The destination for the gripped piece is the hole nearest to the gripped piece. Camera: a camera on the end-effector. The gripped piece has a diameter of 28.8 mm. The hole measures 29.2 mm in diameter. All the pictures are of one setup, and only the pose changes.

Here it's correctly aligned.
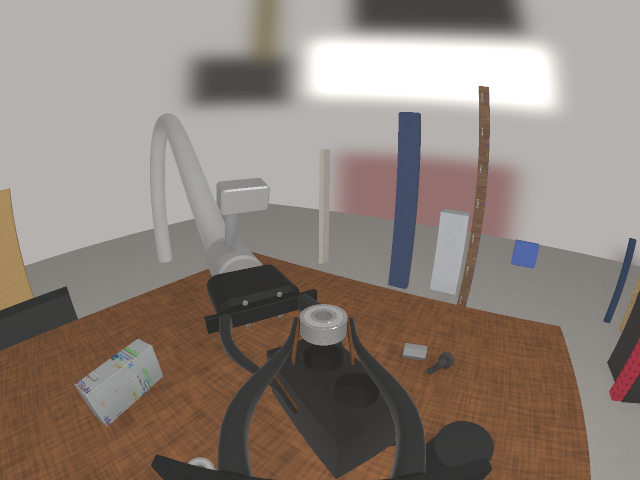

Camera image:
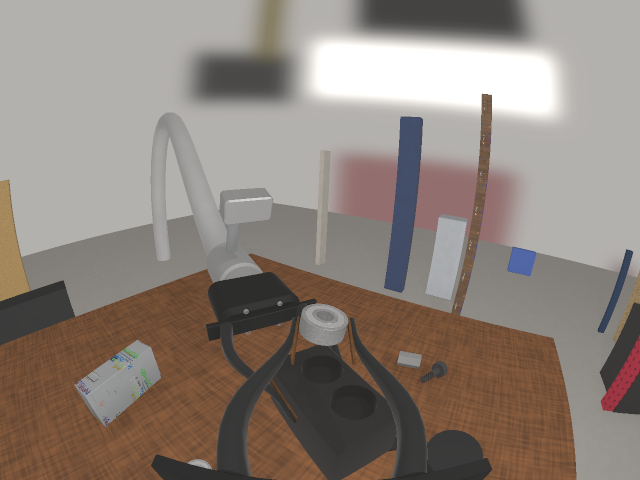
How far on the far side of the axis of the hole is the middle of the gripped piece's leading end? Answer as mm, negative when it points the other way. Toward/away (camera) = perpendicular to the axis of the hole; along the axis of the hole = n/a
-1.0

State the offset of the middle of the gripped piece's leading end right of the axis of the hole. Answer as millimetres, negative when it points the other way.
-1.8

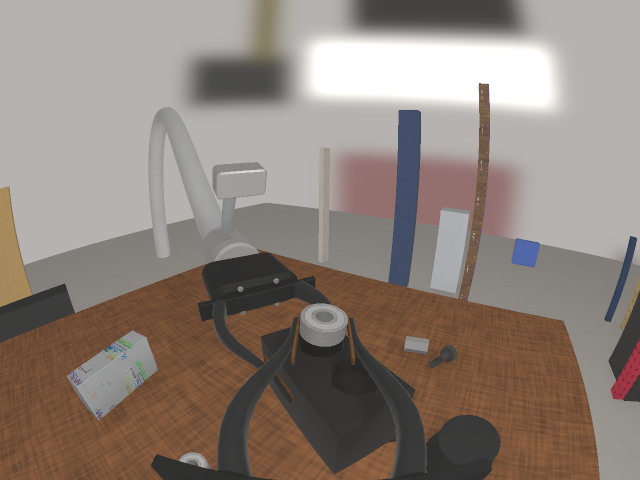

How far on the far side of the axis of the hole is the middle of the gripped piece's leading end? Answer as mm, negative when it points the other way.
+3.8

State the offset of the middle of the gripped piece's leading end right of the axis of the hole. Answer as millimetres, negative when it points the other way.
+0.9

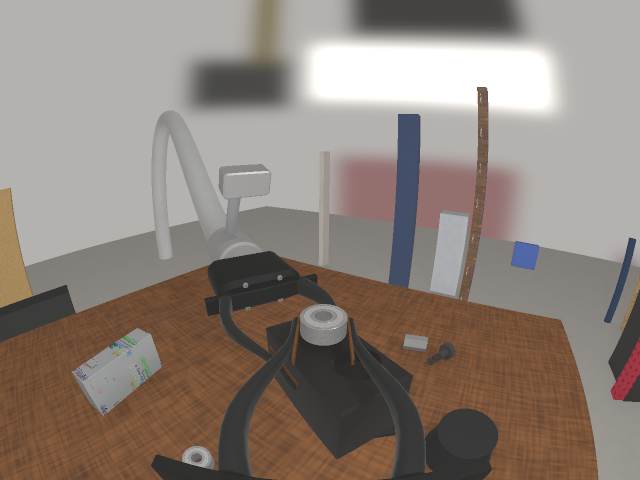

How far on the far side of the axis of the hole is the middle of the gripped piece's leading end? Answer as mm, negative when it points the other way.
-7.1

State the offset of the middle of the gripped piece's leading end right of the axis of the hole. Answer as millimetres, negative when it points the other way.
0.0

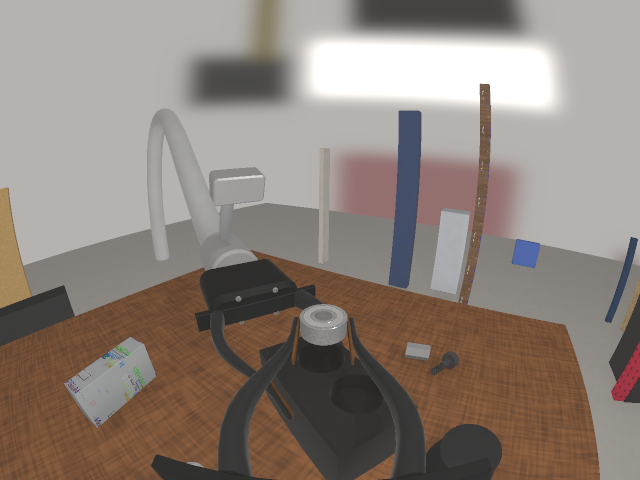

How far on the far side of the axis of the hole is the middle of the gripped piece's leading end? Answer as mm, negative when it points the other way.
+12.2

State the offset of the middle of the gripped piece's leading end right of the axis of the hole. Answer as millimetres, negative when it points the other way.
+1.3

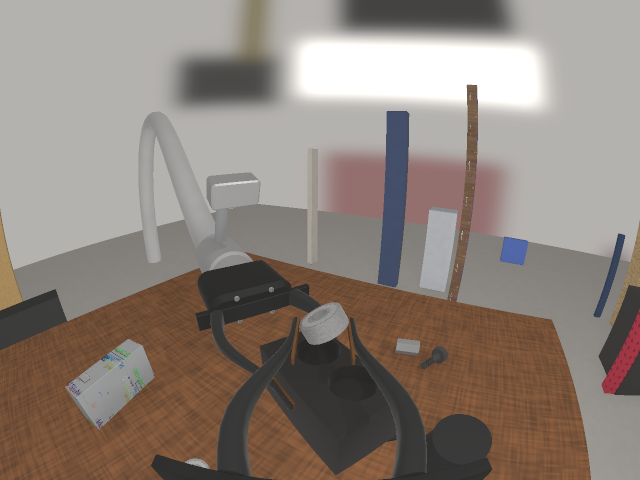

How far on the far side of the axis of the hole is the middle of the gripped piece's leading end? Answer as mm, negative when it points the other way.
-0.6

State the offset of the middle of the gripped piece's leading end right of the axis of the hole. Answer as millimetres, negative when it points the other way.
+6.2

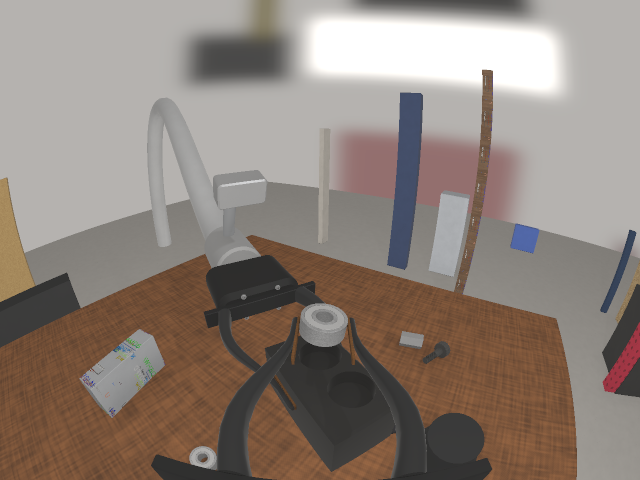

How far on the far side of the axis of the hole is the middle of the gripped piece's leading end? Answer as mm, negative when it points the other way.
-2.3

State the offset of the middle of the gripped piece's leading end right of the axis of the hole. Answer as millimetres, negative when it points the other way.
+1.1

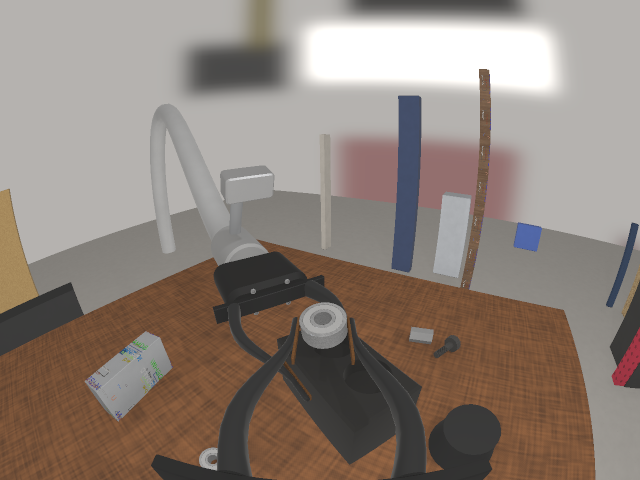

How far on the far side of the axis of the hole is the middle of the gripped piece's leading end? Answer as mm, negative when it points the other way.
-3.7

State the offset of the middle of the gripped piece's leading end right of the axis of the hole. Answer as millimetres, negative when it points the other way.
-6.0
